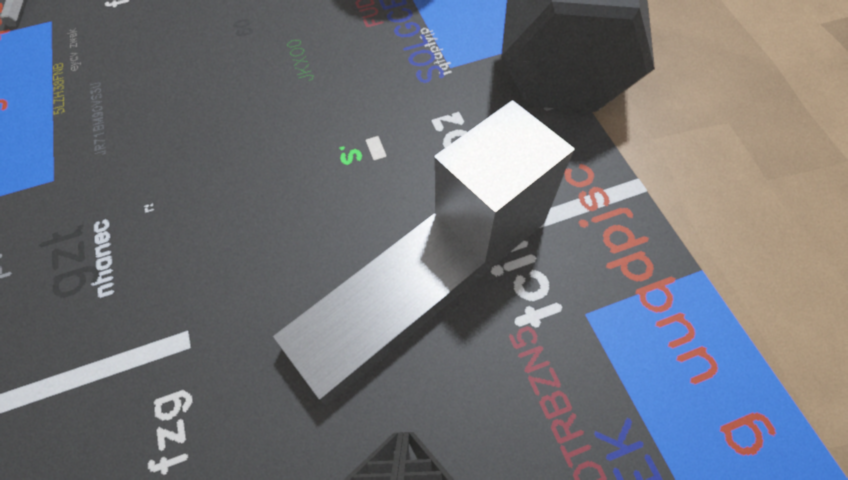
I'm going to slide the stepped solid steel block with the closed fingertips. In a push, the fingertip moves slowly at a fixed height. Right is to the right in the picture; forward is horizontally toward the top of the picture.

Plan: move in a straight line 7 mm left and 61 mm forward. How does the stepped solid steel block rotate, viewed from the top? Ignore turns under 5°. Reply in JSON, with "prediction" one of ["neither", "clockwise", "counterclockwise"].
{"prediction": "clockwise"}
